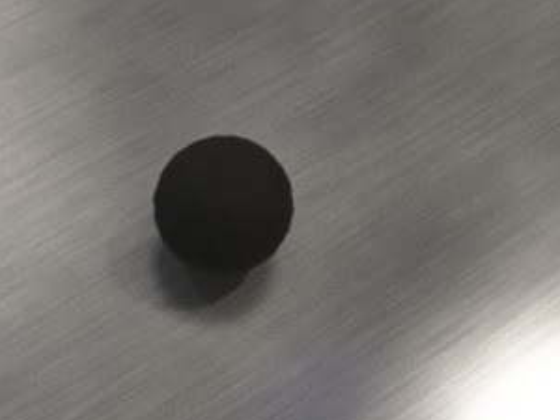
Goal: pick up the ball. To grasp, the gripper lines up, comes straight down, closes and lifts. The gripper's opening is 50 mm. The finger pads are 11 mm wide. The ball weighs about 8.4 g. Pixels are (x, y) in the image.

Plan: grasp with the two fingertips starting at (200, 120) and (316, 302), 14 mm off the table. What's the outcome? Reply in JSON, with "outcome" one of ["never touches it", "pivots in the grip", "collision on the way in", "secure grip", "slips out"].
{"outcome": "secure grip"}
